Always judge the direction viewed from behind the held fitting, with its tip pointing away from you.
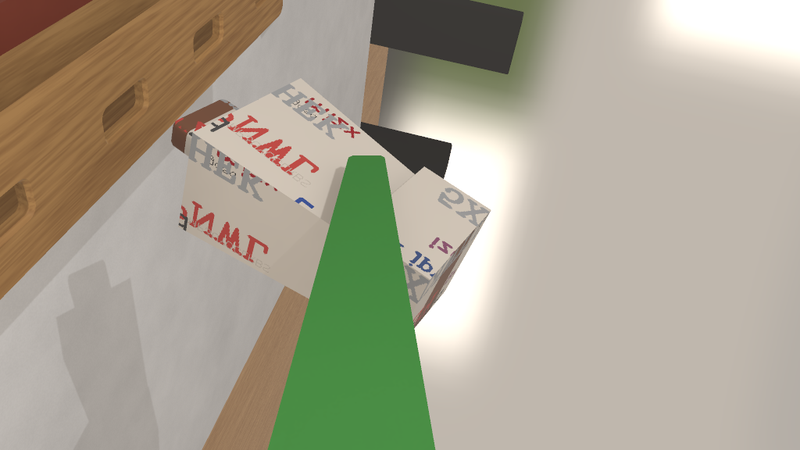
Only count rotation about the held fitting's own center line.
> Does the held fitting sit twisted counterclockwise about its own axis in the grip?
no
